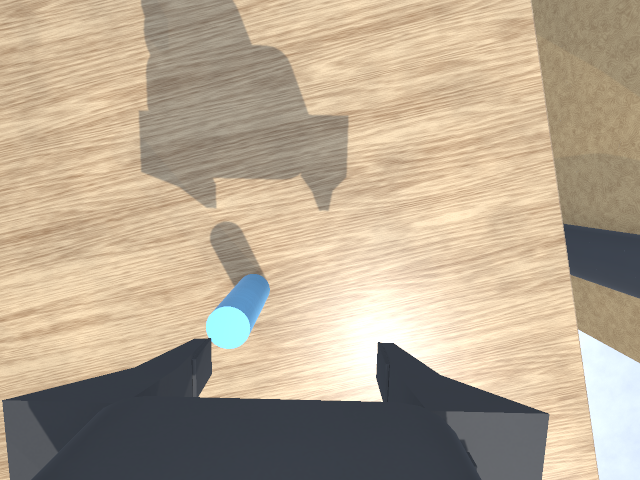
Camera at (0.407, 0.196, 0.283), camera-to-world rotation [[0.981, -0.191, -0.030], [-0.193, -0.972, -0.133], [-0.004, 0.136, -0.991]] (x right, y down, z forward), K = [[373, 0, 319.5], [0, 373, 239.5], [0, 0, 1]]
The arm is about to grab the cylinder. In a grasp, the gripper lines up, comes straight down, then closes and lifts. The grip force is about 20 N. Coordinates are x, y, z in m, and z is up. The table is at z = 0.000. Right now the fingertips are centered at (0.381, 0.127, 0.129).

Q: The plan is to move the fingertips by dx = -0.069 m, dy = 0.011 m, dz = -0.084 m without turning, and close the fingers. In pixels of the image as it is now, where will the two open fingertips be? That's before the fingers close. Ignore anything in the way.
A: (143, 303) and (252, 306)

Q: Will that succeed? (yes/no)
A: no

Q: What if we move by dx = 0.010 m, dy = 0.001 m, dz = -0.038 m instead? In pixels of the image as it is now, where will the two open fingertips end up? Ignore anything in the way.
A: (250, 319) and (384, 322)

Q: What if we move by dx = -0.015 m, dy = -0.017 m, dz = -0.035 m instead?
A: (210, 361) and (345, 364)

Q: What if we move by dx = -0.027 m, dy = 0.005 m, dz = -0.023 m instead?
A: (170, 335) and (315, 339)

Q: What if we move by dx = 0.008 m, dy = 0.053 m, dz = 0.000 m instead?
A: (200, 235) and (372, 239)
